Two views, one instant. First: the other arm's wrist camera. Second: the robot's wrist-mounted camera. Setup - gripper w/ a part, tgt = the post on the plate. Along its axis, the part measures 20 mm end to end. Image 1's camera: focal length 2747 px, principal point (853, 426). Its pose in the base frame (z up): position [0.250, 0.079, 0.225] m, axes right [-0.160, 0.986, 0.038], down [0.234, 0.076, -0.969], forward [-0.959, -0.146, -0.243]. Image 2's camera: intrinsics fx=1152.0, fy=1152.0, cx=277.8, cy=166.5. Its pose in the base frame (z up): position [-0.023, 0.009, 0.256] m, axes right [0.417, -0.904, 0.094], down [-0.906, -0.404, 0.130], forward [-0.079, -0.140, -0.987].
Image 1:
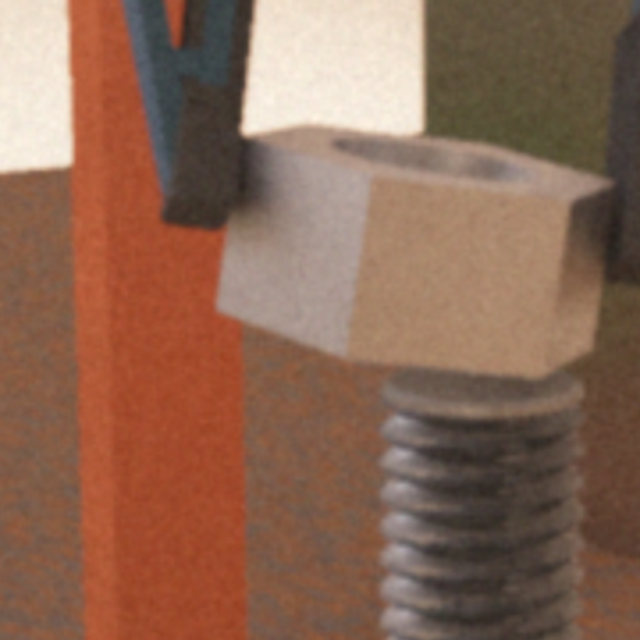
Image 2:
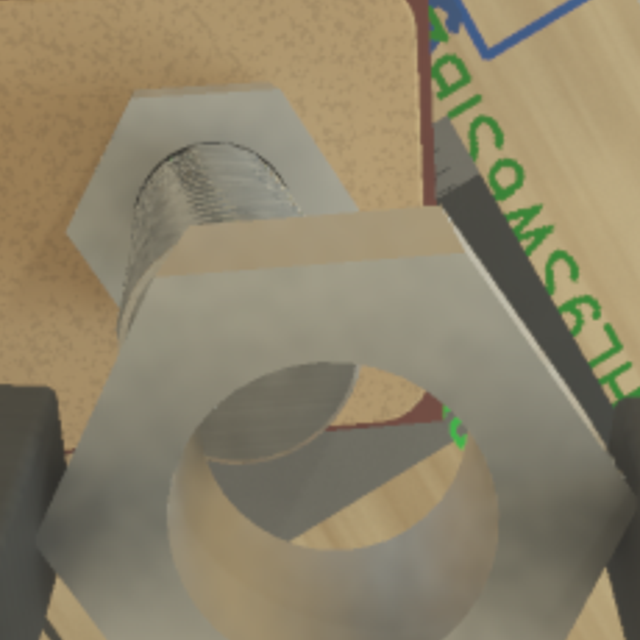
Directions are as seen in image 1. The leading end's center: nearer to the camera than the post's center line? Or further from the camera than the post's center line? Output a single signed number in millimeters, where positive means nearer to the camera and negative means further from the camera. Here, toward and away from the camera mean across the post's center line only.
-4.8

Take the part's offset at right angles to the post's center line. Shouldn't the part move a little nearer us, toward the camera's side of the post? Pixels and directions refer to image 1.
Yes

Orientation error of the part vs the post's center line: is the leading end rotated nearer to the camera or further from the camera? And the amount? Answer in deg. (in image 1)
nearer, 1°

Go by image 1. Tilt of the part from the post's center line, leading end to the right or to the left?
left
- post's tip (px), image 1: (482, 380)
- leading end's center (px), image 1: (408, 332)
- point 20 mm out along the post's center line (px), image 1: (483, 209)
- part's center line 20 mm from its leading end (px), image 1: (433, 162)
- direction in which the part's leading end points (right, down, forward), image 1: [-0.18, 0.96, 0.20]
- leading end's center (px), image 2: (332, 423)
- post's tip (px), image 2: (242, 348)
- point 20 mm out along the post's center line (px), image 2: (259, 423)
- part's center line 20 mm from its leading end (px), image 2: (331, 520)
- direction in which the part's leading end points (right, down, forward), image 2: [0.05, -0.13, 0.99]
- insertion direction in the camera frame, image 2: [-0.09, -0.13, 0.99]
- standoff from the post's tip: 4.6 mm
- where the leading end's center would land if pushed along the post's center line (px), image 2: (325, 406)
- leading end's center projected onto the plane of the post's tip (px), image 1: (408, 370)
